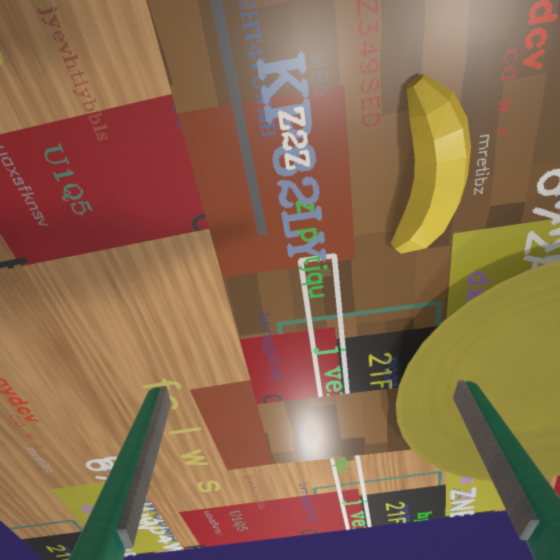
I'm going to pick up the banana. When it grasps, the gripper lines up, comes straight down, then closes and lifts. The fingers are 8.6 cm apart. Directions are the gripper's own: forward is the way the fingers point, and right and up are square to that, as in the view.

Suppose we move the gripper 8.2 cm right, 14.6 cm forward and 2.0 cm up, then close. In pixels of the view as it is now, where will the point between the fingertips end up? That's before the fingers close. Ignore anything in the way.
(434, 170)

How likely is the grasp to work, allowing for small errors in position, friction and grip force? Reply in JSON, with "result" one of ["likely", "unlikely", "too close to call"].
{"result": "likely"}
